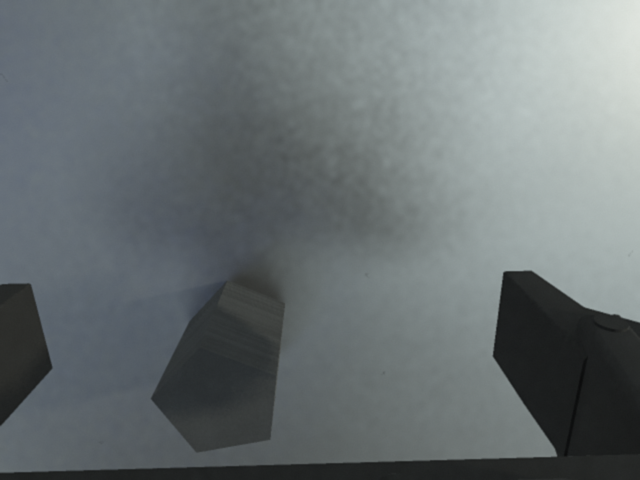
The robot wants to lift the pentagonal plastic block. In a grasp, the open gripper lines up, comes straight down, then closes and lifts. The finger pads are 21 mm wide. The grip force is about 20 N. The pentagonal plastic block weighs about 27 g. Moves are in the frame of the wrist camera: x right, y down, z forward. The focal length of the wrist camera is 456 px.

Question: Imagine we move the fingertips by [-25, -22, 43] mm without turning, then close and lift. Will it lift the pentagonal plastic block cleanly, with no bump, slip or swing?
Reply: No
